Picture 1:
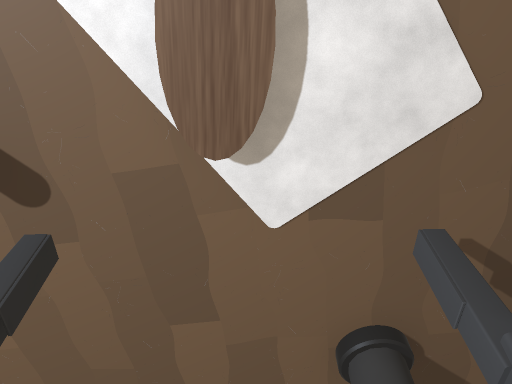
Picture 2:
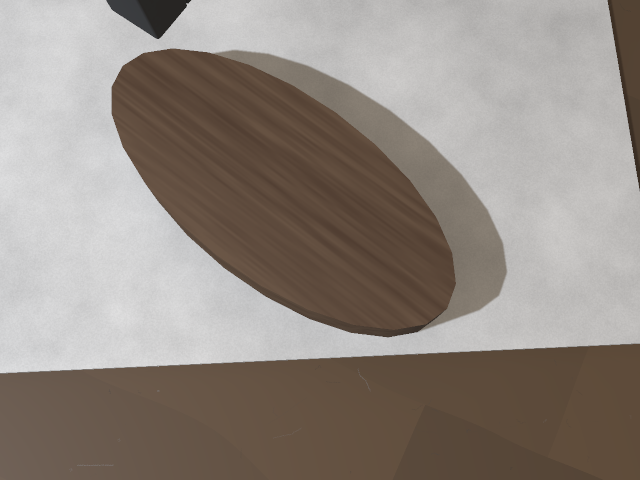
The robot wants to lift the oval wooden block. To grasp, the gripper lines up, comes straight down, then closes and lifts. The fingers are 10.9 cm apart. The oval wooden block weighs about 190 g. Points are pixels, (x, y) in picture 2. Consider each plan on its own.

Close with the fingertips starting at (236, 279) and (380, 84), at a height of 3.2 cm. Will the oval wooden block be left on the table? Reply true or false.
true

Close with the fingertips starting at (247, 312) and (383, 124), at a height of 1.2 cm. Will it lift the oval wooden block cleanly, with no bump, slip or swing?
Yes

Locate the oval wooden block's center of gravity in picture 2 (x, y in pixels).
(279, 191)

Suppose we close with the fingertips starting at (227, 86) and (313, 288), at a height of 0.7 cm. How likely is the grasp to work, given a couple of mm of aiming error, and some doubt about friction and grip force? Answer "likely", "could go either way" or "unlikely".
unlikely

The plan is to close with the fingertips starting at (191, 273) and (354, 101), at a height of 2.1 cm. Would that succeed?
Yes

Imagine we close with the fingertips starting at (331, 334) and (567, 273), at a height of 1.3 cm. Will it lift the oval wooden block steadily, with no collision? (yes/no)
no

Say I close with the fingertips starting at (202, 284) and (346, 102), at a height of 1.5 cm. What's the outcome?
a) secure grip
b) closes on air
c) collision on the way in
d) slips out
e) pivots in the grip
a

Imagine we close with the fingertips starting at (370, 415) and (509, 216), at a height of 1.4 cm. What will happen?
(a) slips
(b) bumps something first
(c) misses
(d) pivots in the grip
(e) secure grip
a

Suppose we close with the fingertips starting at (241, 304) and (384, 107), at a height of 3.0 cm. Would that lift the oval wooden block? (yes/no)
no

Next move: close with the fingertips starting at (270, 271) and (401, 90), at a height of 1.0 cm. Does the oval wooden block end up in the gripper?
No
